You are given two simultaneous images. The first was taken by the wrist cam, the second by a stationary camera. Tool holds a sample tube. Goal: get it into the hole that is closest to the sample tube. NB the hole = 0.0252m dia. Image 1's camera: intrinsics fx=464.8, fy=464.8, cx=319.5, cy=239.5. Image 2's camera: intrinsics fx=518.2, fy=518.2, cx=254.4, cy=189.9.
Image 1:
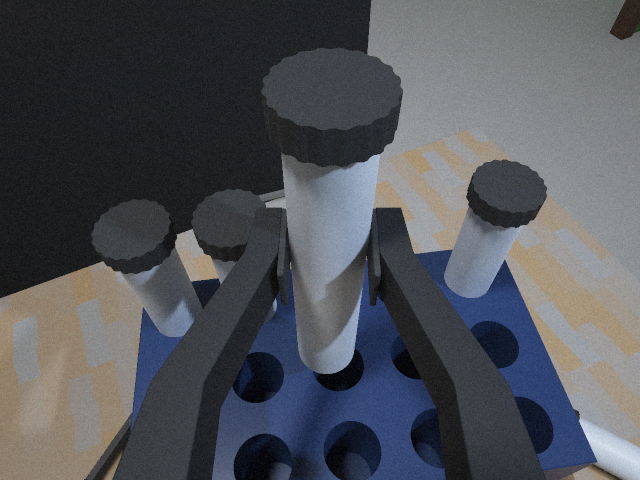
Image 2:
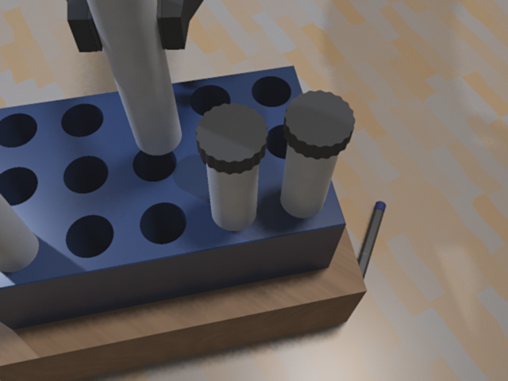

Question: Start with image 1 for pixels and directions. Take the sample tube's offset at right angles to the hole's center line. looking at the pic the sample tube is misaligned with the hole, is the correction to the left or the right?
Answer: to the right

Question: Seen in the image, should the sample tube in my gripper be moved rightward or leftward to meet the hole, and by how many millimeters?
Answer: Rightward, 5.6 mm

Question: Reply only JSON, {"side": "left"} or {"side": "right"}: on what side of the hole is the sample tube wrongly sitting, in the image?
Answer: {"side": "left"}

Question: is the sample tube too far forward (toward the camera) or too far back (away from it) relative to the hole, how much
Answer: too far forward, 1.6 mm

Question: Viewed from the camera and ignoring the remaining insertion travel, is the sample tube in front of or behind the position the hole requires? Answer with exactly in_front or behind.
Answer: in_front
